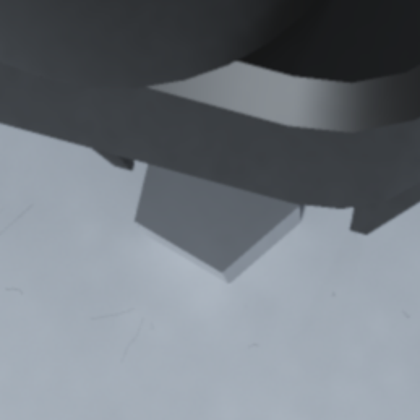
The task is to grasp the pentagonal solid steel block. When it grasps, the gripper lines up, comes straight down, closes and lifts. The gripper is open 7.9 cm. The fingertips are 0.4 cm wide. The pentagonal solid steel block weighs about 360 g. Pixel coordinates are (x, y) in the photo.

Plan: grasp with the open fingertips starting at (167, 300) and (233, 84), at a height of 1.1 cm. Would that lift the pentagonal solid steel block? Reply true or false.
true
